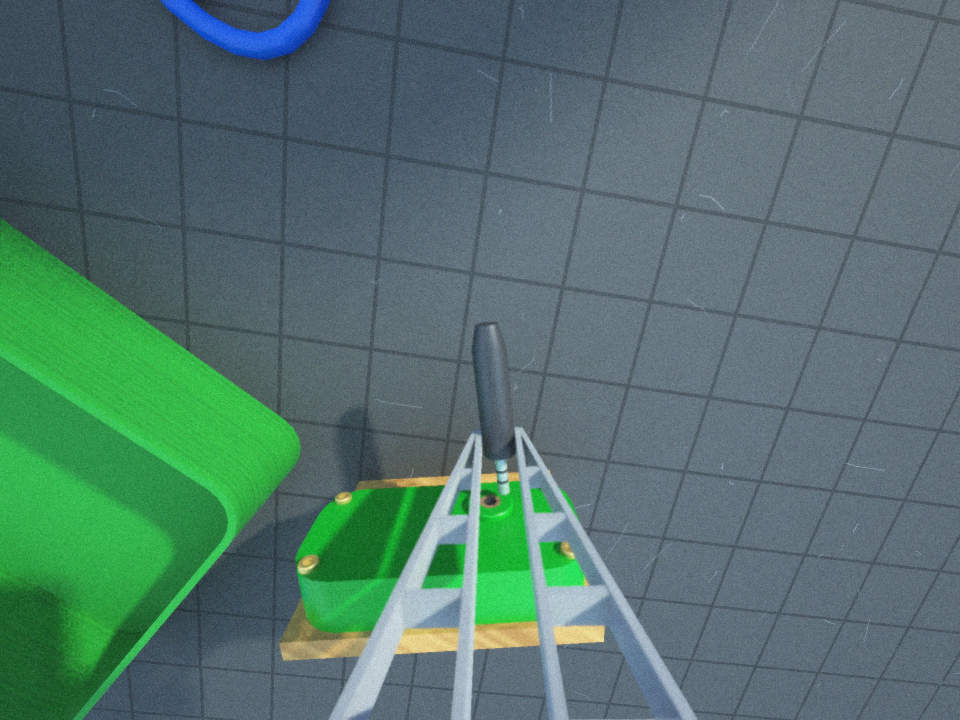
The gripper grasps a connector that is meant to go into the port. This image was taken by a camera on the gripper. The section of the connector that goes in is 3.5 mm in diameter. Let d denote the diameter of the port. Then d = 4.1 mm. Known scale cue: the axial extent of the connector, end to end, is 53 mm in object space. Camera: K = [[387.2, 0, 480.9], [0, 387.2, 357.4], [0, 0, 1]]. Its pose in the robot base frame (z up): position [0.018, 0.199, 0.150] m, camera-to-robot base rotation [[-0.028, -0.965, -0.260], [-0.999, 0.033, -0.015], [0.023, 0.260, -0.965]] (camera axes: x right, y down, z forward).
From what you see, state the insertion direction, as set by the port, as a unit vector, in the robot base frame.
[-1.00, -0.02, 0.00]
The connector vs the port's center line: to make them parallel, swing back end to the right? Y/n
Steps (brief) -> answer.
Tip at (504, 493)
50 mm back along its center line: (487, 335)
If it were straight, that would be at (498, 335)
The difference has a component of 10.6 px to the left
At about 3.6 px/mm, that's 10.6 / 3.6 = 2.9 mm
Its back end leans asin(2.9 / 50) = 3° that way, so its tip points to the right
So: yes
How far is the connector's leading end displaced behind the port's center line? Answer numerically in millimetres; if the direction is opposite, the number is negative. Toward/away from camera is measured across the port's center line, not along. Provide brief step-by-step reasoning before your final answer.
Tip at (504, 493), port at (490, 501)
Gap along the axis ≈ 2.6 mm
Pushed straight in, it lands at (504, 500)
Its miss has a component of 0.4 px away from the viewer
Scale that way ≈ 1.98 px/mm
Offset = 0.4 / 1.98 = 0.2 mm
So: 0.2
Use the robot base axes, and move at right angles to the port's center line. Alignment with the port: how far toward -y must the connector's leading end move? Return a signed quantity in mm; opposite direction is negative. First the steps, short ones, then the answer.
Move to the right ≈ -4.4 mm, along [0.02, -1.00, 0.04]
Move away from the viewer ≈ -0.2 mm, along [0.00, -0.04, -1.00]
y: -4.4 × -1.0 + -0.2 × -0.04 = 4.4 mm
So: -4.4
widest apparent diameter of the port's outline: 13 px
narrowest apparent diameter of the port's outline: 8 px
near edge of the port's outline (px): (490, 505)
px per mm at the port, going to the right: 3.2
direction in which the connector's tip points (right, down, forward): [0.11, 0.96, 0.24]
